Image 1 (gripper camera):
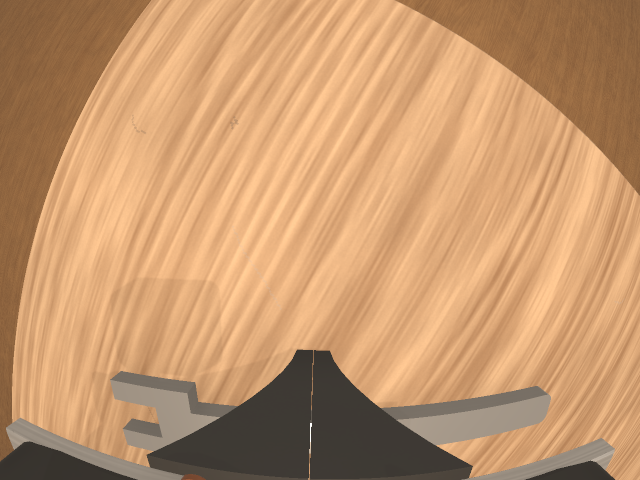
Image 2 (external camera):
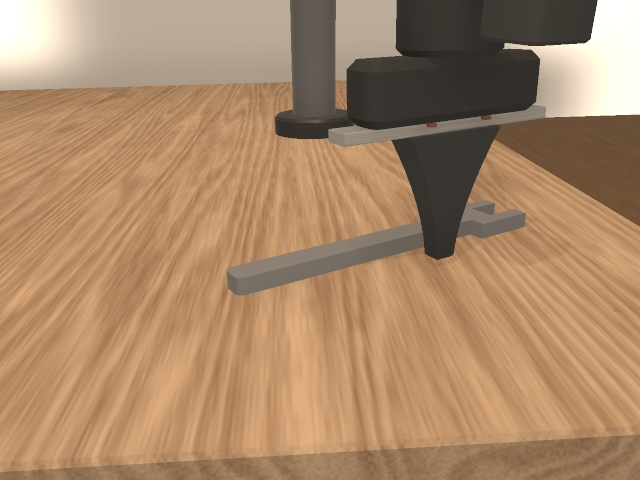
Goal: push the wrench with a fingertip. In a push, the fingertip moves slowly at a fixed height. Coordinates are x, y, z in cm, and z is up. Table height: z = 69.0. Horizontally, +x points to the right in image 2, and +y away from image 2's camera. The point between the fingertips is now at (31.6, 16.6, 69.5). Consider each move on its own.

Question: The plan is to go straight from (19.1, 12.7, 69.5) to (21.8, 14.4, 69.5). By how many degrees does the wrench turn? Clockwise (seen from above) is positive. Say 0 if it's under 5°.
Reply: 0

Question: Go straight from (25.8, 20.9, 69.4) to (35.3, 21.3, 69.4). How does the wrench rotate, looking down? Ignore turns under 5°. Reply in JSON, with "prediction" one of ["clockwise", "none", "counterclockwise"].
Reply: {"prediction": "clockwise"}

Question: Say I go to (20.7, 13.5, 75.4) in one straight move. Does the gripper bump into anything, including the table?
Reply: No.

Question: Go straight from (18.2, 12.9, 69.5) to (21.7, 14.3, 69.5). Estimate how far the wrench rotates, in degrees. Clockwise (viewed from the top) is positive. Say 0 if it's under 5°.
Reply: 0

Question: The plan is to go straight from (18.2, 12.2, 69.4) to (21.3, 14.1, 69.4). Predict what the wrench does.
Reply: It slides along with almost no turn.

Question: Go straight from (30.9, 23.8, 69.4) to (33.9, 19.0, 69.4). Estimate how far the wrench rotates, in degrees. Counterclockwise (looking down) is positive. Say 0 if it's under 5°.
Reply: -20

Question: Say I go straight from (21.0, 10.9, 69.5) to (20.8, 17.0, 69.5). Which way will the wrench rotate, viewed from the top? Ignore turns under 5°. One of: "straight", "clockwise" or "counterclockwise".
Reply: clockwise

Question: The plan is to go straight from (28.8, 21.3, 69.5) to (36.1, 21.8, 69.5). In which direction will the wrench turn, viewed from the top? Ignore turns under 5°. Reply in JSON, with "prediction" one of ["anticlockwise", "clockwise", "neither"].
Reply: {"prediction": "clockwise"}

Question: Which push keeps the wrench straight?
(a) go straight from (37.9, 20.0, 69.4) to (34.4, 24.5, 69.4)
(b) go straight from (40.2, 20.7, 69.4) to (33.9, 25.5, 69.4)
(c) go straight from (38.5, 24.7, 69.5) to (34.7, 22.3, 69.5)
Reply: (c)

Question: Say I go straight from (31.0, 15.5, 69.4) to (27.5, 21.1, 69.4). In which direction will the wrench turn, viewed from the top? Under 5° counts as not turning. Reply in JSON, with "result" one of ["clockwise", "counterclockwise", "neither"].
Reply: {"result": "clockwise"}

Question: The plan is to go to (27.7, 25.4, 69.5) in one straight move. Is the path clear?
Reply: No.
